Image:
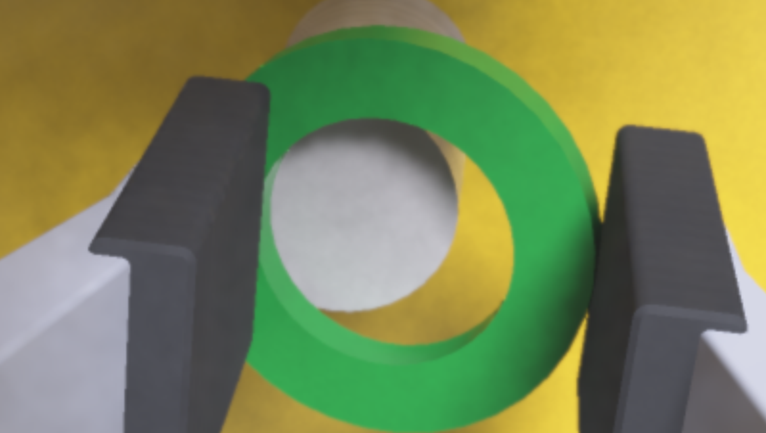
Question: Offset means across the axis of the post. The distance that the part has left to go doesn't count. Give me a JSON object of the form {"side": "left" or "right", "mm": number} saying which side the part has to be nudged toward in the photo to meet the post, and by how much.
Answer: {"side": "left", "mm": 5.2}
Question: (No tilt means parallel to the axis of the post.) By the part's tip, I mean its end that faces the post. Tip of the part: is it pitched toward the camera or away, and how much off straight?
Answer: Toward, 3°
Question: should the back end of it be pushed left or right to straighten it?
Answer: right
